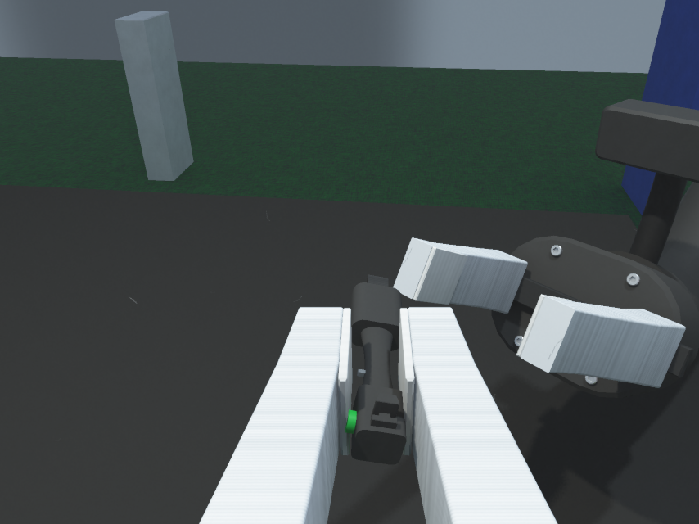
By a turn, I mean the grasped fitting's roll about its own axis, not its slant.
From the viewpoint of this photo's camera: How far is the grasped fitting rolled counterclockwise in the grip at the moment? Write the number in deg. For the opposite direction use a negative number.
-12
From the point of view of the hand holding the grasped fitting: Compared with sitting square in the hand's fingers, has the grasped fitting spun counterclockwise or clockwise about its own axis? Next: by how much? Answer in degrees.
12° clockwise
